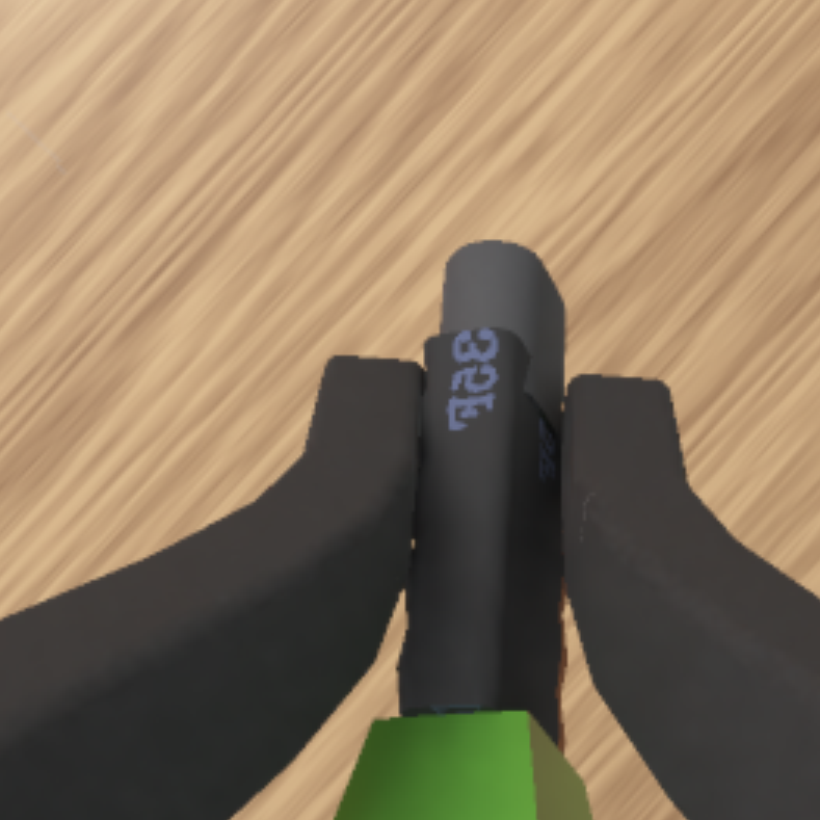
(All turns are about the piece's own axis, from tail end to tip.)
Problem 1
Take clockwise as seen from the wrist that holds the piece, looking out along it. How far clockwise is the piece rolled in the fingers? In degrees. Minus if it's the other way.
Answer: -21
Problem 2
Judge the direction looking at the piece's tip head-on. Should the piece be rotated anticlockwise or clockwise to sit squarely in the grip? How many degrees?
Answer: Anticlockwise, 21°
